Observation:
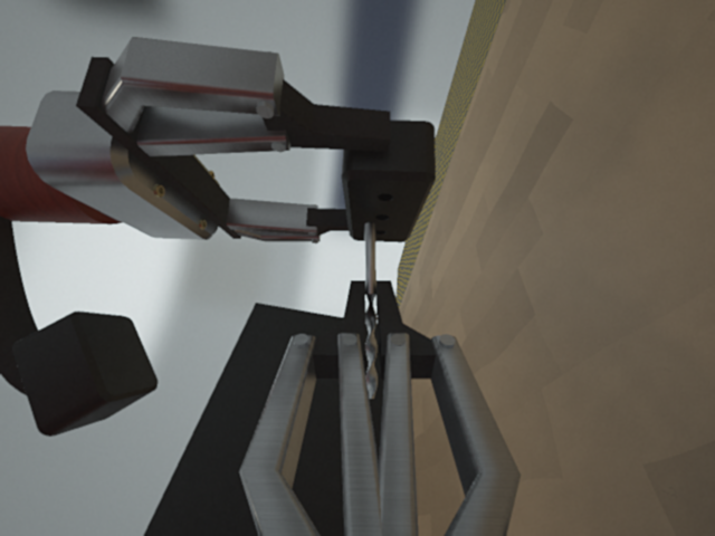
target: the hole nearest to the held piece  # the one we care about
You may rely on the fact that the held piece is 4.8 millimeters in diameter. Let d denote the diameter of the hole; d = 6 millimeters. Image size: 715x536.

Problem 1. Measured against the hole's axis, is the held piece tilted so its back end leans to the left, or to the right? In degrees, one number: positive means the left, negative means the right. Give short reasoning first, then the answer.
Leading end at (370, 223)
50 mm back along its center line: (371, 337)
If it were straight, that would be at (365, 337)
The difference has a component of 5.8 px to the right
At about 2.45 px/mm, that's 5.8 / 2.45 = 2.4 mm
Its back end leans asin(2.4 / 50) = 3° that way, so its leading end points to the left
So: -3
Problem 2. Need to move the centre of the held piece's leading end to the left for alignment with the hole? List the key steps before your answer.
Leading end at (370, 223), hole at (382, 217)
Gap along the axis ≈ 3.0 mm
Pushed straight in, it lands at (370, 217)
Its miss has a component of 11.7 px to the left
Scale that way ≈ 2.21 px/mm
Offset = 11.7 / 2.21 = 5.3 mm
So: no
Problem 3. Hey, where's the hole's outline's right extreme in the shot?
(388, 217)
